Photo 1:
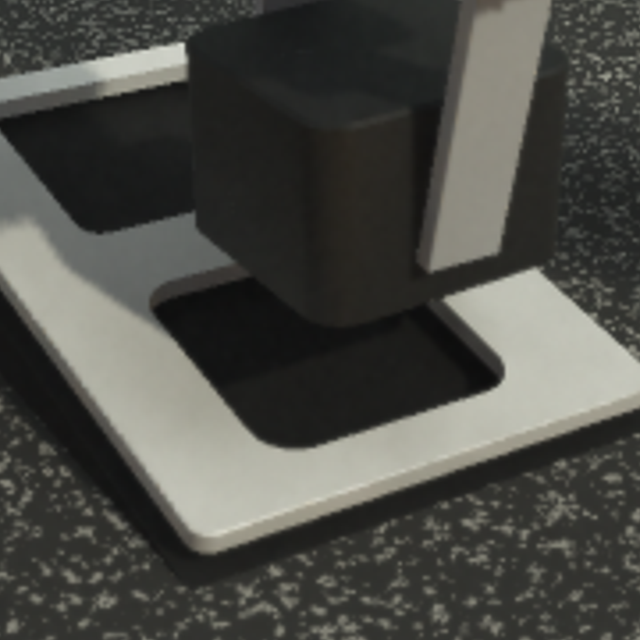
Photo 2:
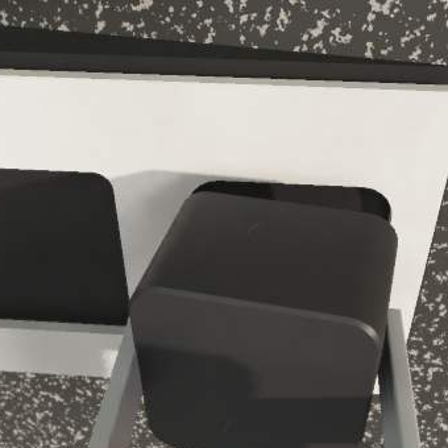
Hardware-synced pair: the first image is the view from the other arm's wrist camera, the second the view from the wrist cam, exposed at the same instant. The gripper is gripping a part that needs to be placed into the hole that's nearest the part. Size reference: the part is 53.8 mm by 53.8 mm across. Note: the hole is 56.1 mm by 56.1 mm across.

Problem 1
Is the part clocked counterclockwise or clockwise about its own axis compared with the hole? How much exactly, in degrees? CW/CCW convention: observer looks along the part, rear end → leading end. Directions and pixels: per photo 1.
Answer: 0.0°

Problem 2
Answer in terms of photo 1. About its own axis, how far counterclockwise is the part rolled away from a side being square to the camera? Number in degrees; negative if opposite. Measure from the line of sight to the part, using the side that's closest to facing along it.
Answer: 32.9

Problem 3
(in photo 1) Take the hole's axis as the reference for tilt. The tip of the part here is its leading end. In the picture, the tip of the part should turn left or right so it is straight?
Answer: left

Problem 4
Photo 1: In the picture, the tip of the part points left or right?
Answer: right

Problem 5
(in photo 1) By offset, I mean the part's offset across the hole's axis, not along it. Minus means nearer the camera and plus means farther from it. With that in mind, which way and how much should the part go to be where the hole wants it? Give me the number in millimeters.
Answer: -5.1 mm

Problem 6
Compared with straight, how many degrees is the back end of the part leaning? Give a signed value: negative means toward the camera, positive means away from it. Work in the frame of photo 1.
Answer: +6.3°
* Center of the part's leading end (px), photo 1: [372, 239]
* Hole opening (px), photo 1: [324, 334]
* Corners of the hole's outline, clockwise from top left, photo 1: [133, 290], [368, 228], [524, 380], [272, 461]
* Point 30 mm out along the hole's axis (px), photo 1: [341, 205]
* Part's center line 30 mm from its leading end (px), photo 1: [372, 91]
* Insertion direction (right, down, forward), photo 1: [-0.07, 0.76, 0.65]
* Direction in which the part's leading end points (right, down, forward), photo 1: [0.04, 0.83, 0.55]
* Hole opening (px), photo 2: [284, 271]
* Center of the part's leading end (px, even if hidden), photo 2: [283, 289]
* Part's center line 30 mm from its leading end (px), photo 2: [257, 369]
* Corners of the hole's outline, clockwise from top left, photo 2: [185, 179], [397, 188], [367, 347], [194, 337]
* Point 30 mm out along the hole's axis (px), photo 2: [281, 338]
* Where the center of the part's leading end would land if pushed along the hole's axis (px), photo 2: [285, 247]
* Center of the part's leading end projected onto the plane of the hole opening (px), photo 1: [359, 323]
